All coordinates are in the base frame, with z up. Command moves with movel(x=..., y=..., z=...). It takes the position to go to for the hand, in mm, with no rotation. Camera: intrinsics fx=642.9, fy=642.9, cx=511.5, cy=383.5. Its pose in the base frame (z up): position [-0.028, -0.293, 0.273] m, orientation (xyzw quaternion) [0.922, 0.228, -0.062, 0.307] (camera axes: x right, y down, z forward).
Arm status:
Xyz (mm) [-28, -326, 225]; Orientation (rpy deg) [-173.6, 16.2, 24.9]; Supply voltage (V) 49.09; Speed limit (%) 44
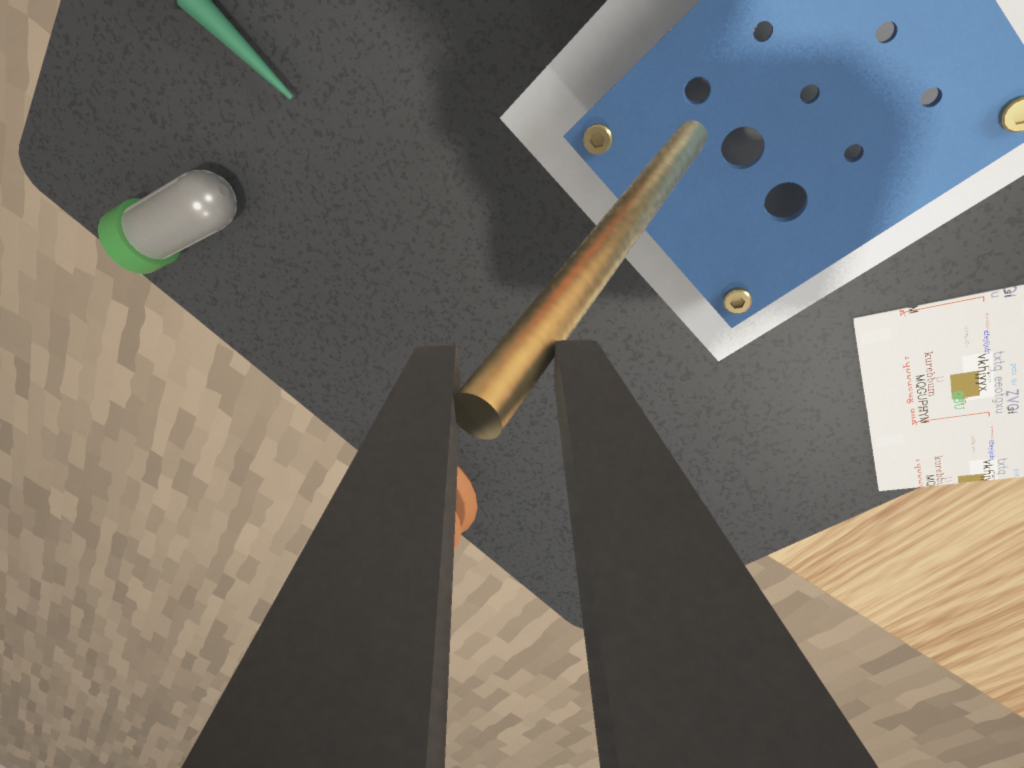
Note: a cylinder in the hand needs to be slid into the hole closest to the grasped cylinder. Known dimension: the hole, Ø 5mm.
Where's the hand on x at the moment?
-28

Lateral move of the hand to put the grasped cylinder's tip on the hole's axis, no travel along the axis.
movel(x=-28, y=-326, z=225)

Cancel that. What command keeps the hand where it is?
movel(x=-28, y=-326, z=225)
